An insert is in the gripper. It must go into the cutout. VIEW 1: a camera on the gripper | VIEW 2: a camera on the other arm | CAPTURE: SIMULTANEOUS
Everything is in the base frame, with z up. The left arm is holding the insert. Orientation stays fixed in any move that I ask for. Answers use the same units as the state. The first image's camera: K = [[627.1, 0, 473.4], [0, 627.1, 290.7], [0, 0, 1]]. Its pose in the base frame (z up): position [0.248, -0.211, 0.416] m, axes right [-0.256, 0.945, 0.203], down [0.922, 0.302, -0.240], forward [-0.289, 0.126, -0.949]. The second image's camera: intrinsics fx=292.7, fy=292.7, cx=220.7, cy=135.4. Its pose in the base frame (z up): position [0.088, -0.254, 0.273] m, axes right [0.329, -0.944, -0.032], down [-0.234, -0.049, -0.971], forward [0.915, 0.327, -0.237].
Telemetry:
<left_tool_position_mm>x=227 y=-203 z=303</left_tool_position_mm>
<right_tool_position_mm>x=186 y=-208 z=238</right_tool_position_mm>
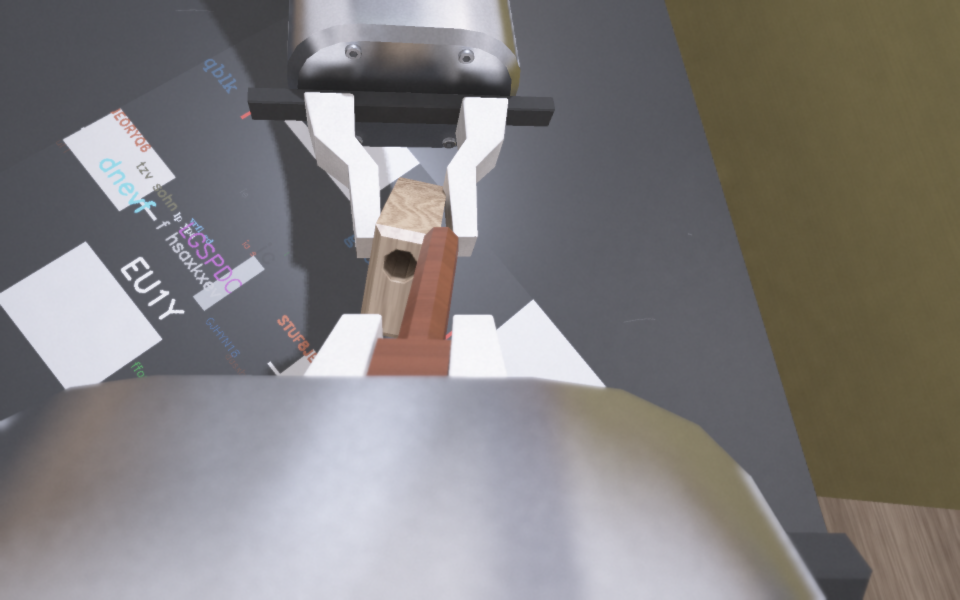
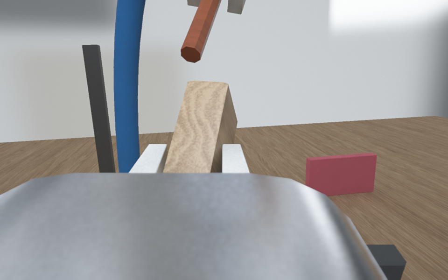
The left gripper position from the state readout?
x=227 y=-203 z=303
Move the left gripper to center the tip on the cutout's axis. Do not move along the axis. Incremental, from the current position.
x=10 y=-7 z=-8
